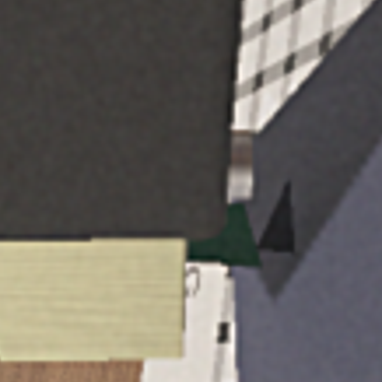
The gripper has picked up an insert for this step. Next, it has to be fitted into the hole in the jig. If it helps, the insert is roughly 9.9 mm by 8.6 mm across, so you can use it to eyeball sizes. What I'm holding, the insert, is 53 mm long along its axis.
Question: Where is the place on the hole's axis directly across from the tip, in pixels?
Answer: (253, 220)

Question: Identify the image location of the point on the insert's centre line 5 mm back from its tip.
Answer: (212, 243)

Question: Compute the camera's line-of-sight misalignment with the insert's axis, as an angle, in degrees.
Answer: 50.0 deg

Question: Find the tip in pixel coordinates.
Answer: (241, 245)

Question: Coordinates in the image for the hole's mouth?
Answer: (279, 226)

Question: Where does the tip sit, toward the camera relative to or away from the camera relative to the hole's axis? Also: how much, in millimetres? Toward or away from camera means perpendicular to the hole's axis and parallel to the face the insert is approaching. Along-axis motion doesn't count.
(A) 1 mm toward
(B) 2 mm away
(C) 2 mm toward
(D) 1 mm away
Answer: B

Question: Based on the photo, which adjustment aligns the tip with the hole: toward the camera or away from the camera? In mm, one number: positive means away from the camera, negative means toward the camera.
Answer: -2

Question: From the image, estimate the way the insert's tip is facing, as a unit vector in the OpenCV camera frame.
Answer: [0.81, 0.08, 0.59]

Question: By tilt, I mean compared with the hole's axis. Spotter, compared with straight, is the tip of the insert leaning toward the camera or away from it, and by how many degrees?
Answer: Away from the camera, 15.5°

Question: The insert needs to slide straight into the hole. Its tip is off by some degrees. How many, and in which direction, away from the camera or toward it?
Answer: 15.5 degrees, away from the camera.

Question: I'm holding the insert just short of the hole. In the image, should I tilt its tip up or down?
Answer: Down

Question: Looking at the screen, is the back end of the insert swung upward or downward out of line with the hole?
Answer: downward

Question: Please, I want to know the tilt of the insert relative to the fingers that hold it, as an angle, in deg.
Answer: 57.3 deg

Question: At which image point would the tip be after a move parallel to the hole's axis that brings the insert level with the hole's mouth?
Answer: (267, 251)

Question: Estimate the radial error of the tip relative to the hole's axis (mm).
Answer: 4 mm

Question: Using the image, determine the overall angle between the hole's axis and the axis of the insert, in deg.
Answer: 16.4 deg
